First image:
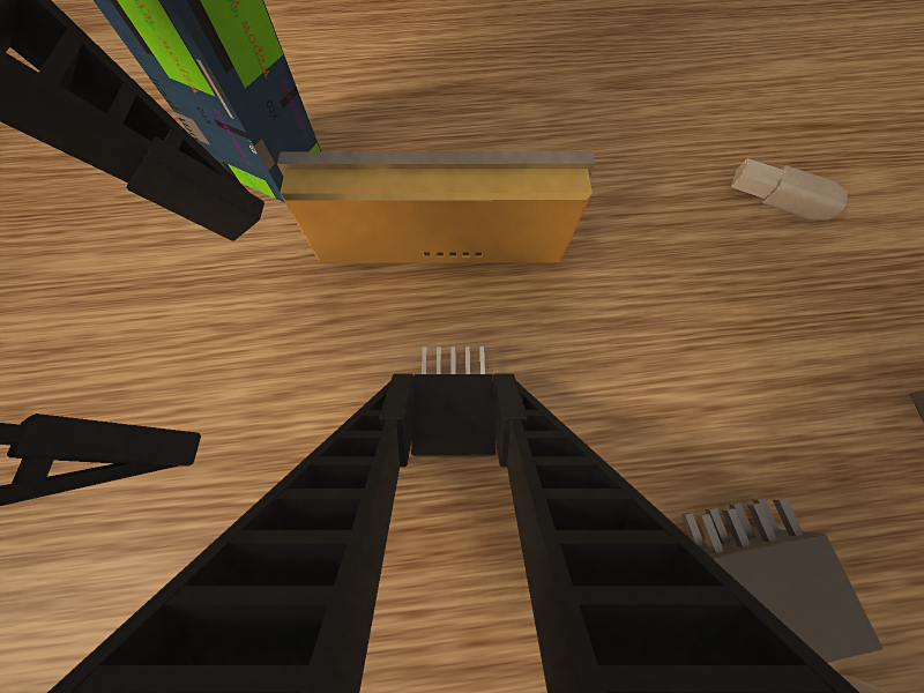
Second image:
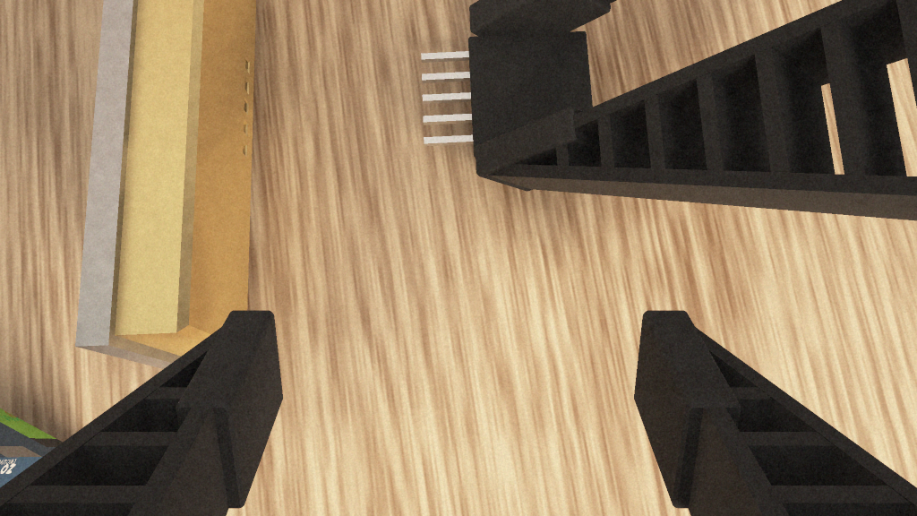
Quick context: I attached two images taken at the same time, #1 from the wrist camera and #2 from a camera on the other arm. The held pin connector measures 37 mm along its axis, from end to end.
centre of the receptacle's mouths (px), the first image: (452, 254)
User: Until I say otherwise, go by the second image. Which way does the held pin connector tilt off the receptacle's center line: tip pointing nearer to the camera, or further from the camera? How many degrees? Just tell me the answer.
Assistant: 0.0 degrees
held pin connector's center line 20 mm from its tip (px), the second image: (512, 95)
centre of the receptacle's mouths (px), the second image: (246, 106)
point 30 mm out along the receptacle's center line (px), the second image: (380, 100)
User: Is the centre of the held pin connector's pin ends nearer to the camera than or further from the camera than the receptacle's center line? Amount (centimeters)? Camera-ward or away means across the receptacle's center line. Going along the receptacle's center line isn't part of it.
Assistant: 0.04 cm further
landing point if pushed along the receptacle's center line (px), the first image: (452, 255)
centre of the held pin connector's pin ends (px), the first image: (453, 347)
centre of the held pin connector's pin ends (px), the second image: (422, 99)
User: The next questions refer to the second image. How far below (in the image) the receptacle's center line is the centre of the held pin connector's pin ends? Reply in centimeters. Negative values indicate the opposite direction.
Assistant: +0.02
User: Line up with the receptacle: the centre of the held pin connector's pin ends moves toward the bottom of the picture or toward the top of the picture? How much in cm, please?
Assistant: 0.02 cm up
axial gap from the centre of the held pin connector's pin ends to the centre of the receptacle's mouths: 3.95 cm
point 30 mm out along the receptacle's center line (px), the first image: (453, 323)
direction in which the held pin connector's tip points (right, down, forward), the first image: [-0.01, -0.93, 0.38]
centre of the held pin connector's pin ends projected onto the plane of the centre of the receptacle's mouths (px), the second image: (246, 107)
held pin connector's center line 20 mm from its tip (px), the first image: (453, 402)
